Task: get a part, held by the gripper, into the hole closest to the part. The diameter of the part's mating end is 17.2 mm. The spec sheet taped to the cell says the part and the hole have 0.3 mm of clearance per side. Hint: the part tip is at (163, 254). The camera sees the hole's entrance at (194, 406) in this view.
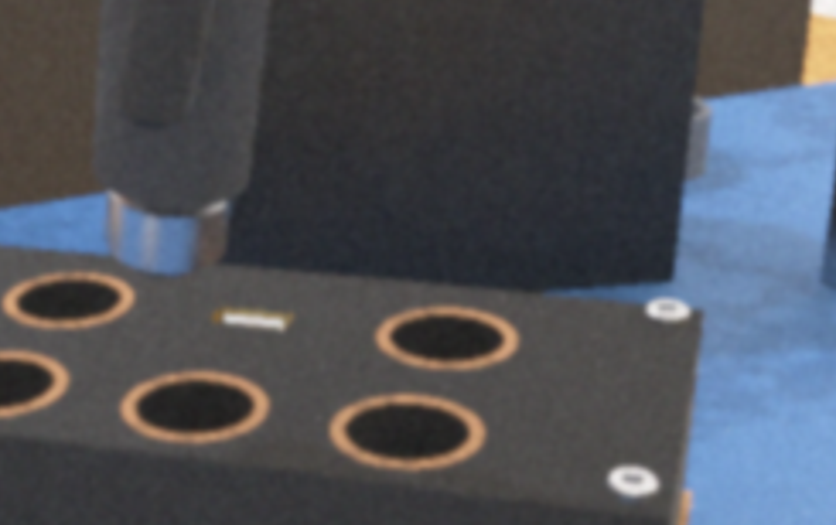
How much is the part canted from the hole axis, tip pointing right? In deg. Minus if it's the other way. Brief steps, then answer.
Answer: Tip at (163, 254)
10 mm back along its center line: (168, 193)
If it were straight, that would be at (161, 187)
The difference has a component of 7.6 px right
At about 7.25 px/mm, that's 7.6 / 7.25 = 1.0 mm
Its rear end leans asin(1.0 / 10) = 6° that way, so its tip points left
So: -6

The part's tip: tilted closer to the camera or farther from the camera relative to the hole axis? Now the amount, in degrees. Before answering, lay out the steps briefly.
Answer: Tip at (163, 254)
10 mm back along its center line: (168, 193)
If it were straight, that would be at (161, 187)
The difference has a component of 4.8 px closer to the camera
At about 2.63 px/mm, that's 4.8 / 2.63 = 1.8 mm
Its rear end leans asin(1.8 / 10) = 10° that way, so its tip points farther from the camera
So: farther, 10 degrees

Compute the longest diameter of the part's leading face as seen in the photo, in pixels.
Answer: 85 px

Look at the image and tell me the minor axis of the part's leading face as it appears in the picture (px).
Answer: 47 px

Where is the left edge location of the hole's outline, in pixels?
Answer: (134, 408)

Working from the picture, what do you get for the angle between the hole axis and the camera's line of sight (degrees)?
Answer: 62 degrees

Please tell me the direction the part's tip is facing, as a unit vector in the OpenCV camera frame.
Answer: [-0.05, 0.77, 0.64]

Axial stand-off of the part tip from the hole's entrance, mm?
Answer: 24.0 mm

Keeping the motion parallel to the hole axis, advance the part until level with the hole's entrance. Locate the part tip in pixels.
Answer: (169, 405)
